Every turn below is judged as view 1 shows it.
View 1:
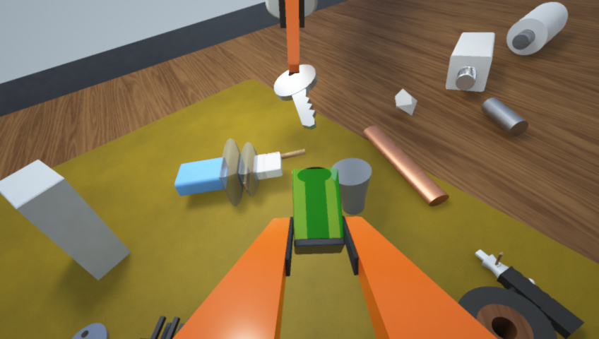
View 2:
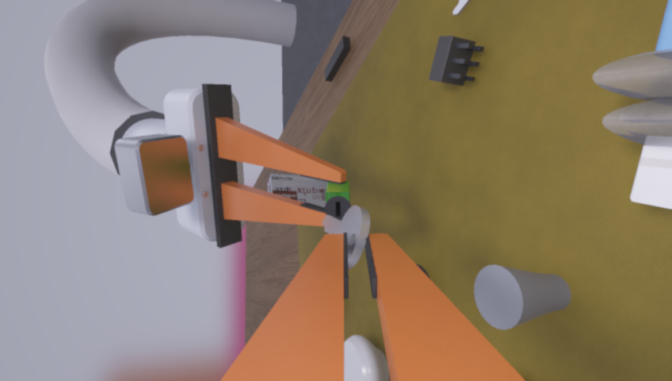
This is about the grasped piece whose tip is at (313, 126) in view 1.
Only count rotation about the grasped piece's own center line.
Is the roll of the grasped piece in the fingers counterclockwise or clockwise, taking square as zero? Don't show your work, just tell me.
Counterclockwise
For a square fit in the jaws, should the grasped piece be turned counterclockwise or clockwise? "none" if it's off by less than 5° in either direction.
Clockwise
